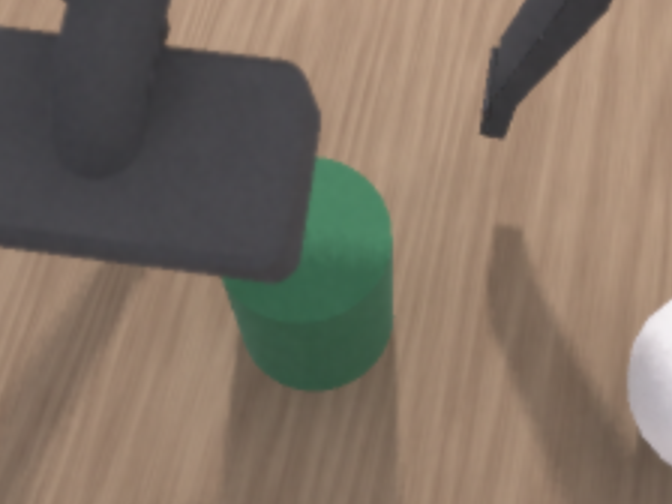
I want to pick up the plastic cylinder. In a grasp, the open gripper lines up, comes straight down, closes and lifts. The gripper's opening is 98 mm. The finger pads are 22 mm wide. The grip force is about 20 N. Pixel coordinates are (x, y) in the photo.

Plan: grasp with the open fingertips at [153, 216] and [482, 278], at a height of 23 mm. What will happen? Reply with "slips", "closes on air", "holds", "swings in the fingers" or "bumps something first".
holds
